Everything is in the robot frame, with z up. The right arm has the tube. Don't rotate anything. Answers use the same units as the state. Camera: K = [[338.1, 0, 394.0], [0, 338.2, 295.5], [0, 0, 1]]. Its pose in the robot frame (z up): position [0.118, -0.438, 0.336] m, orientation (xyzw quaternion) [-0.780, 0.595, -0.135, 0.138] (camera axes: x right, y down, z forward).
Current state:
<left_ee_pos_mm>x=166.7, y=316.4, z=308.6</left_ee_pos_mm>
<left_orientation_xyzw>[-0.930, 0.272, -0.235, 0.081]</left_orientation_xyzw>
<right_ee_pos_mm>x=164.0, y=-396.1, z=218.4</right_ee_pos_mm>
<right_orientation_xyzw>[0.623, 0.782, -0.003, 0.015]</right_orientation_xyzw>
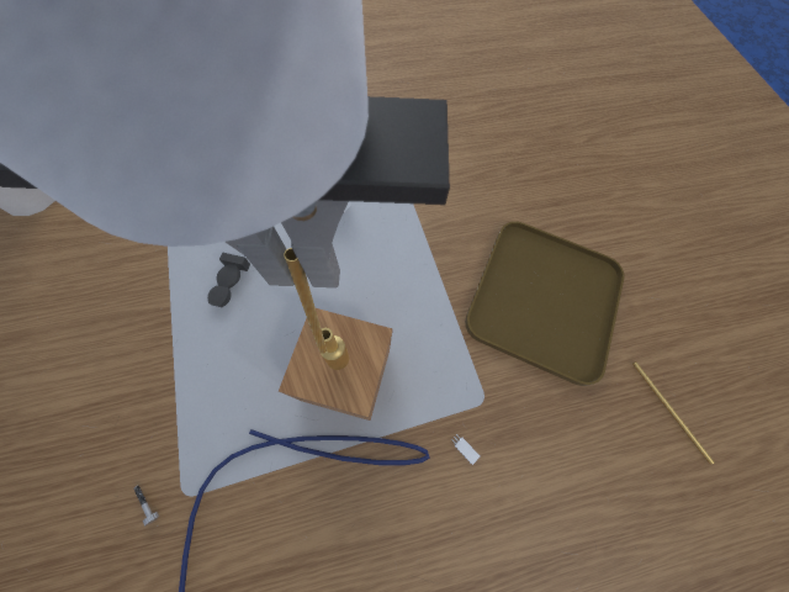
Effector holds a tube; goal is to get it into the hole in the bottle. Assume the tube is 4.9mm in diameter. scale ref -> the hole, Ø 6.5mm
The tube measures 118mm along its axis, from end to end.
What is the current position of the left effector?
x=166.7, y=316.4, z=308.6

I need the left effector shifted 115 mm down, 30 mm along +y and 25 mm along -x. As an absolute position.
x=141.7, y=346.4, z=193.6

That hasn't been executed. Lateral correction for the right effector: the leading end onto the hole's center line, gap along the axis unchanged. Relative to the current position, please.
x=9.8, y=1.8, z=0.0

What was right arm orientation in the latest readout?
[0.623, 0.782, -0.003, 0.015]
